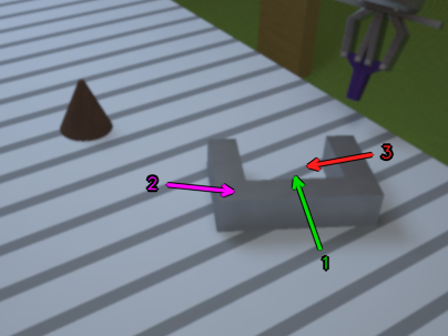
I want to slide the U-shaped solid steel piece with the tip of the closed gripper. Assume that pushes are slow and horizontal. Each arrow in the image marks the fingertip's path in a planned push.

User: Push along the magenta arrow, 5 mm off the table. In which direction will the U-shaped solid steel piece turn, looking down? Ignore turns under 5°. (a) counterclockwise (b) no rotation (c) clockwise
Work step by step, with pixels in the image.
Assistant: The push goes from [168, 184] to [232, 191].
In the image, it goes mostly right.
The center of mass is at [291, 187]. Projected to the push's height, it's at [289, 198].
The push's line passes through the center of mass.
Pushing right, through the center of mass, slides it with almost no turn.
Answer: b
